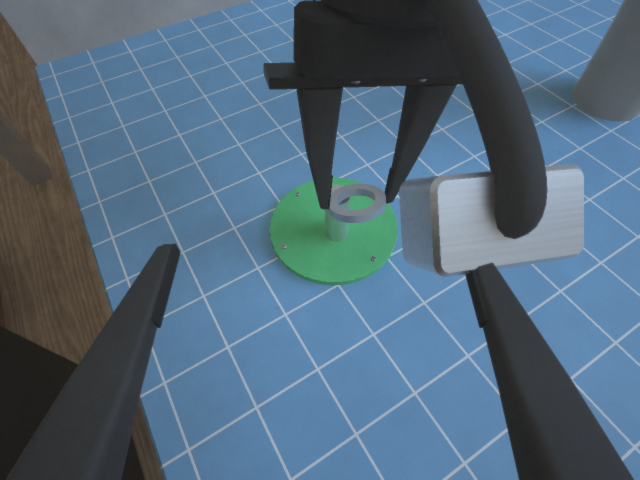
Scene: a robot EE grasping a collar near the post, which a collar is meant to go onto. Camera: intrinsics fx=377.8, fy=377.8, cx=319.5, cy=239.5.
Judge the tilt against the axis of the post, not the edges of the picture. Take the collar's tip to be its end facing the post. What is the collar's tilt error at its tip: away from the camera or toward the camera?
The tip is off by 17° toward the camera.
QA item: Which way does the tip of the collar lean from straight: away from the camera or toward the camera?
The tip leans 17° toward the camera.
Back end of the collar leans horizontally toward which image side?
Left
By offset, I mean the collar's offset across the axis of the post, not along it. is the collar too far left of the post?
no
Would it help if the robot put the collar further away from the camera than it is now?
Yes
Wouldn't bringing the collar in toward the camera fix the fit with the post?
No
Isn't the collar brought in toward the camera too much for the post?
Yes
